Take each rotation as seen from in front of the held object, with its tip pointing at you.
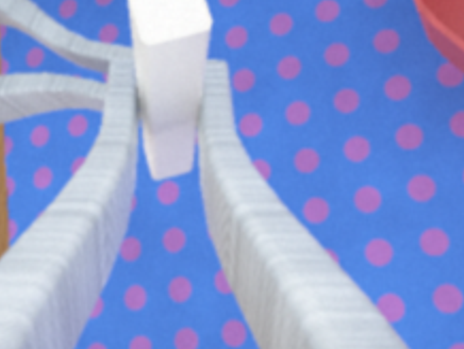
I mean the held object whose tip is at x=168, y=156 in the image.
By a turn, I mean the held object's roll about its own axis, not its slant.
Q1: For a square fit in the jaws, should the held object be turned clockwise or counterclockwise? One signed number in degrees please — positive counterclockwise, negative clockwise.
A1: 15.6
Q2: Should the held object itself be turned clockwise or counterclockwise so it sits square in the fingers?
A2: Counterclockwise
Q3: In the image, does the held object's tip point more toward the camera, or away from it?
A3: Away
